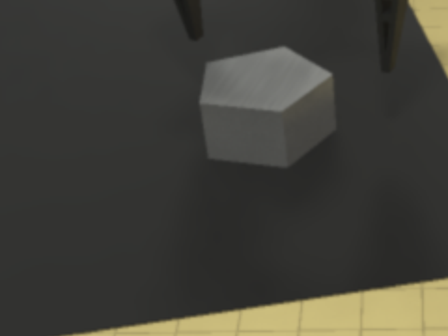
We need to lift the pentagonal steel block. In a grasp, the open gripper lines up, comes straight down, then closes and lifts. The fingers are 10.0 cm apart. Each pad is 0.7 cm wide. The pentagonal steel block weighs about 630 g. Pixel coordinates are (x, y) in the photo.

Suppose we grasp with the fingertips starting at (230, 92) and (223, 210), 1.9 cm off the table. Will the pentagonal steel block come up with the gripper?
No
